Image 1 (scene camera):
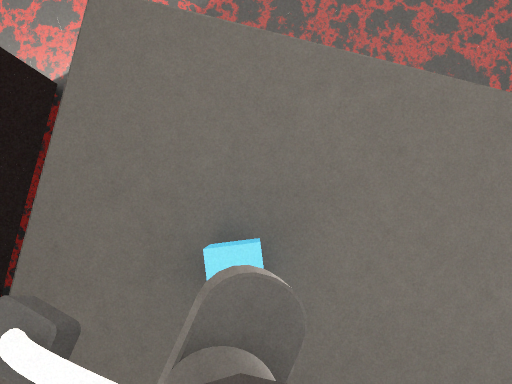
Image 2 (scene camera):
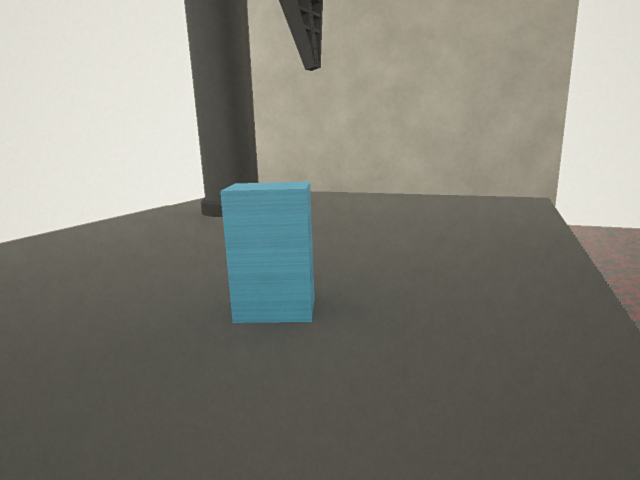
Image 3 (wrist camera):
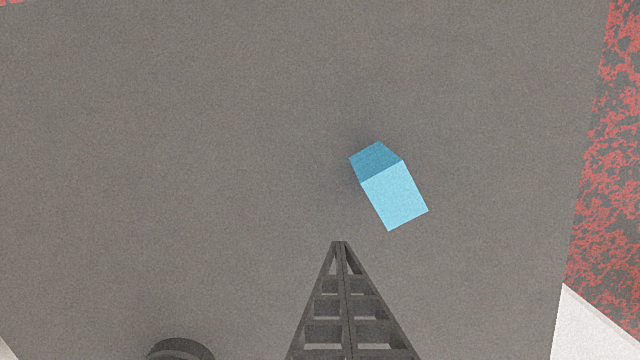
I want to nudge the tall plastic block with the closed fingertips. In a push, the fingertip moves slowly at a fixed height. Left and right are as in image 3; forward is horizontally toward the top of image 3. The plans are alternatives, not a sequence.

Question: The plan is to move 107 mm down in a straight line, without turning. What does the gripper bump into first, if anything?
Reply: Nothing

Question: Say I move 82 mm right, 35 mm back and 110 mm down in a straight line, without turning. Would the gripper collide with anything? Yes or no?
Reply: Yes

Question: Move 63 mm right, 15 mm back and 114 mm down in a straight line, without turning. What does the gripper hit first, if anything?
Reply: The tall plastic block

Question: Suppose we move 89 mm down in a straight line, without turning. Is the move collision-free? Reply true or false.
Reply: true

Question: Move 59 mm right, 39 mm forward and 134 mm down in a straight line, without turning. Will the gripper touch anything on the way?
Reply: Yes.
